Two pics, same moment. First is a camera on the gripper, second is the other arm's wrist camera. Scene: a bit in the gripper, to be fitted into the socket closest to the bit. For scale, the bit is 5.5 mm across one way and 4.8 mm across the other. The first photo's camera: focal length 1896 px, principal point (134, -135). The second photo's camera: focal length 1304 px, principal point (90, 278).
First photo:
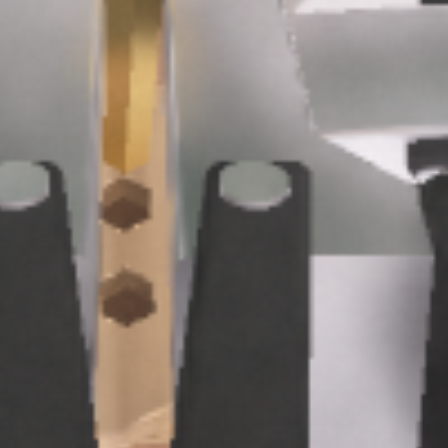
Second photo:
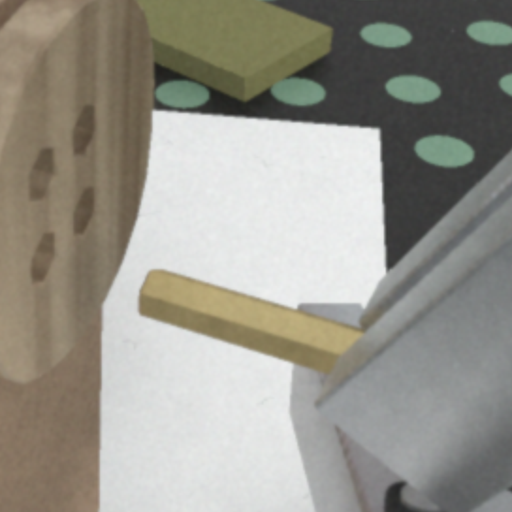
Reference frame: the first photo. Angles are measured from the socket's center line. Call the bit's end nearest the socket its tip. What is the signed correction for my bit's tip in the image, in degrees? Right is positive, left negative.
2°

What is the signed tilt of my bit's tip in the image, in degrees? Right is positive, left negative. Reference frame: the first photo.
-2°
